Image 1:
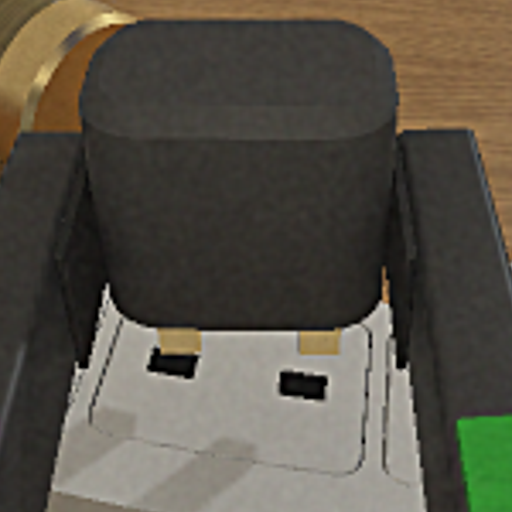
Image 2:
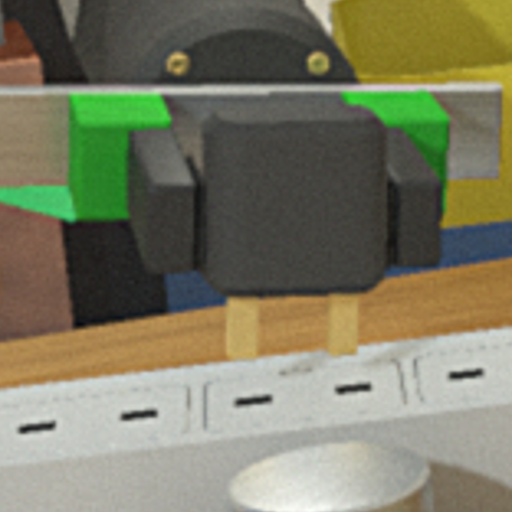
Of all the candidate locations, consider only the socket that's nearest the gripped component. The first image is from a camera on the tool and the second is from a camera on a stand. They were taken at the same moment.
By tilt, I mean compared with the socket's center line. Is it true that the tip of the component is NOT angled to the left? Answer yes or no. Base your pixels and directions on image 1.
yes
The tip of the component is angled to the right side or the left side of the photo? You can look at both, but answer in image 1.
It is angled to the right side.
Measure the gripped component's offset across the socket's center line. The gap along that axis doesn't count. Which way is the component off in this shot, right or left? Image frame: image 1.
It's off to the right.
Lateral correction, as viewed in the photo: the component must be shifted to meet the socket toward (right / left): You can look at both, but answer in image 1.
Left
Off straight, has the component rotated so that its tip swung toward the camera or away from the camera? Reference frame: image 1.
Away from the camera
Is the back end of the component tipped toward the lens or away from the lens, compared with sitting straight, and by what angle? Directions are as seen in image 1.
Toward the lens, 3°
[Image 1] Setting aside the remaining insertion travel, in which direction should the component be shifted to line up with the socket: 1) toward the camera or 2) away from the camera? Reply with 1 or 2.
2
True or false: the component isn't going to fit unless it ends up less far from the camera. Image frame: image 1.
False
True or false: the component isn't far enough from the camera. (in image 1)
True
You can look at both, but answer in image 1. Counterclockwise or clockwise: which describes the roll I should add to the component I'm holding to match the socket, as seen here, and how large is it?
Clockwise, 7°.
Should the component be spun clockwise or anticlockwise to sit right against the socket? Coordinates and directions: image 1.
clockwise
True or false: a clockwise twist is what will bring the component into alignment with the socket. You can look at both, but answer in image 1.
True
